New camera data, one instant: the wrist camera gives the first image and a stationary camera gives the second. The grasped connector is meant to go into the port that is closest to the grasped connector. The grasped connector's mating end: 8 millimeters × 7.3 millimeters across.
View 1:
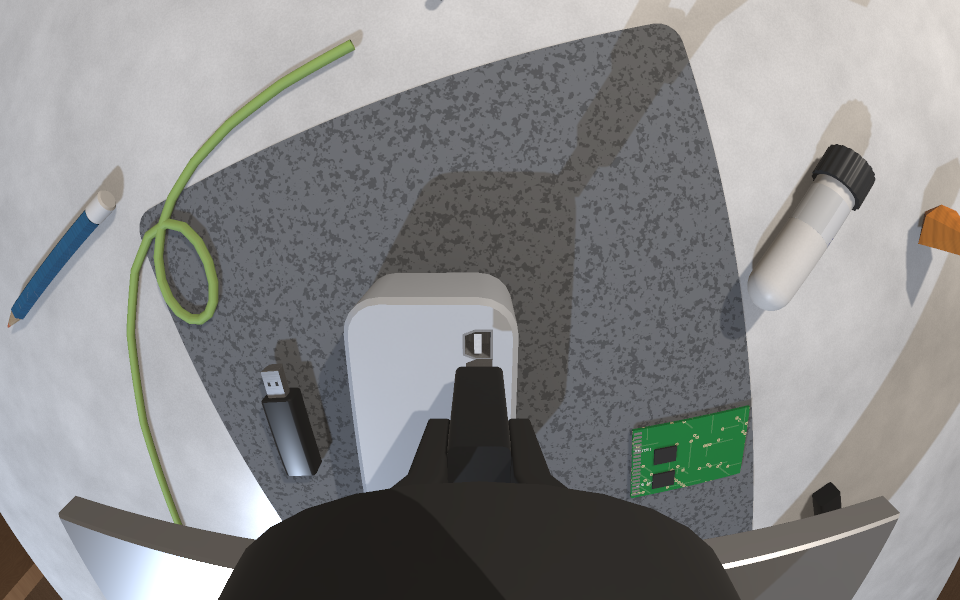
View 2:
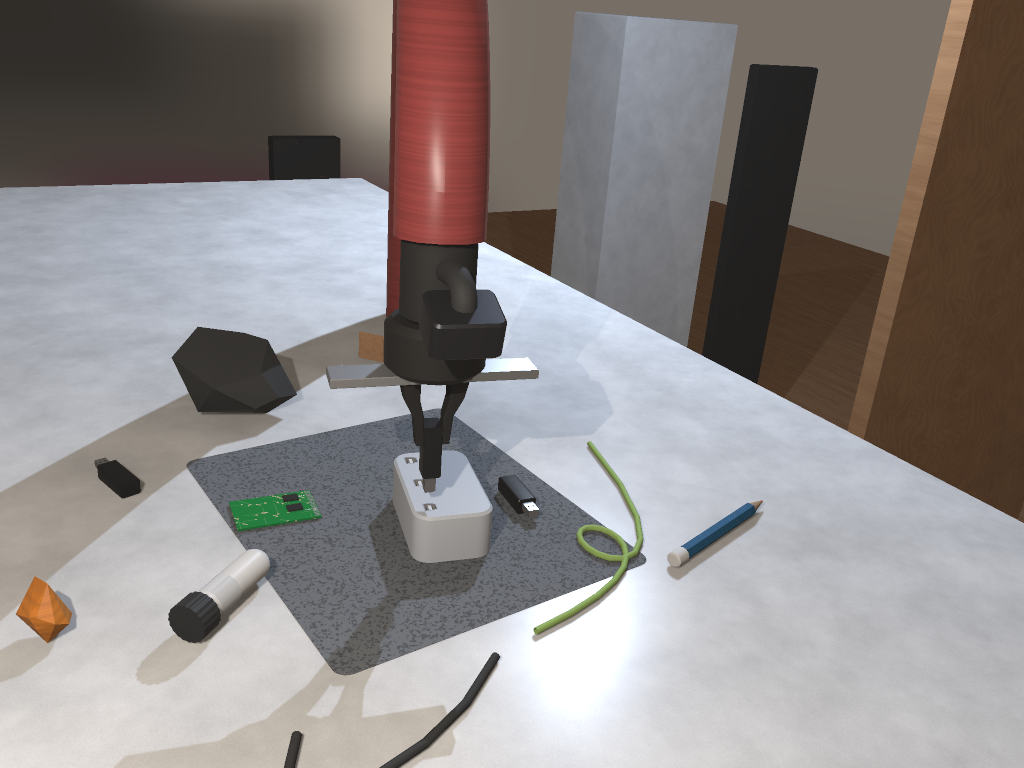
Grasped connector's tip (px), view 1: (479, 371)
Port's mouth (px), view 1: (477, 344)
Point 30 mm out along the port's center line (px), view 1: (477, 390)
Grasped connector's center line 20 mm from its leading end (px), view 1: (479, 405)
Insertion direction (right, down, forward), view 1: [0.00, -0.27, 0.96]
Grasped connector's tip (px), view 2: (429, 489)
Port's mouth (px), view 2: (430, 506)
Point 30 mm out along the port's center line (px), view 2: (431, 466)
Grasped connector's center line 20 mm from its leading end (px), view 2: (430, 462)
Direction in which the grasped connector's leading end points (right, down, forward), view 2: [-0.08, 0.92, 0.39]
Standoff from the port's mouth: 10.9 mm
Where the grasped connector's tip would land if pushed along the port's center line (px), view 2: (428, 503)
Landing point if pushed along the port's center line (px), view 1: (479, 356)

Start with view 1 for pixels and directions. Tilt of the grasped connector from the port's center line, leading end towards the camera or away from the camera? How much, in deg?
0°

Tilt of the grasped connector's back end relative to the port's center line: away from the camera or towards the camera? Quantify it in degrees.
0°

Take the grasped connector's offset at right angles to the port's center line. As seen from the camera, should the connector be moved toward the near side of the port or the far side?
near
